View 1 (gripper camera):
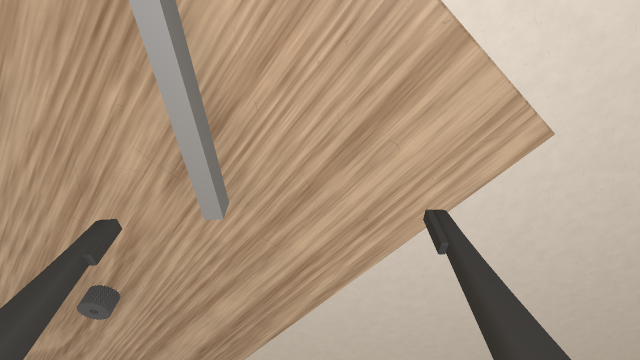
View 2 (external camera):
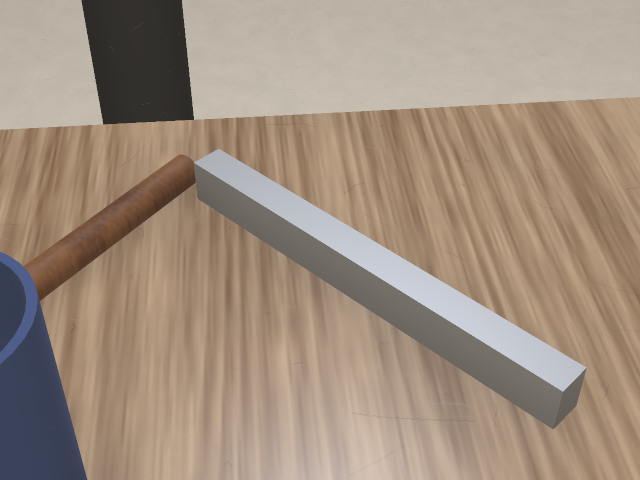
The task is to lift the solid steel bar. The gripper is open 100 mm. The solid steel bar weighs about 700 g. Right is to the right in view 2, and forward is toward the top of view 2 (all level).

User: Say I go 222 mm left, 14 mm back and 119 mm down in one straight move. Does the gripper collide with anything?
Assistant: No
